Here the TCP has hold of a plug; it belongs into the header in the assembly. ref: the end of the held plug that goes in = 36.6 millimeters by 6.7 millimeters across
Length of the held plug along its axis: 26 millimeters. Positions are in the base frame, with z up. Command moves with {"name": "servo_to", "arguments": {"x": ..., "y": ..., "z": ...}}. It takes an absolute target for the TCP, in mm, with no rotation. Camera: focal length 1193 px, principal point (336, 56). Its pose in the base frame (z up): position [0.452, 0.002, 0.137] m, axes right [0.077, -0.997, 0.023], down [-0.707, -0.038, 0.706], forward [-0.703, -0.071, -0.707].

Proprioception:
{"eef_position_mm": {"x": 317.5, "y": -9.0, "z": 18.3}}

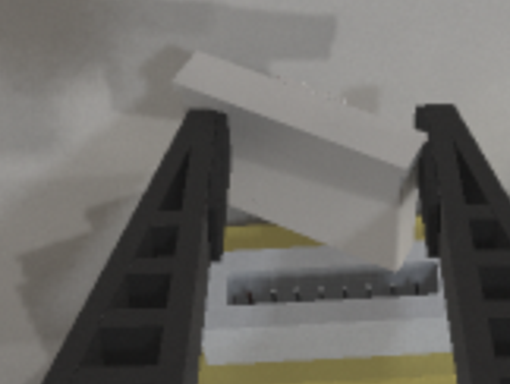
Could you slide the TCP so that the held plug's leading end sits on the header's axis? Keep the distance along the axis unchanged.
{"name": "servo_to", "arguments": {"x": 318.0, "y": -12.5, "z": 16.4}}
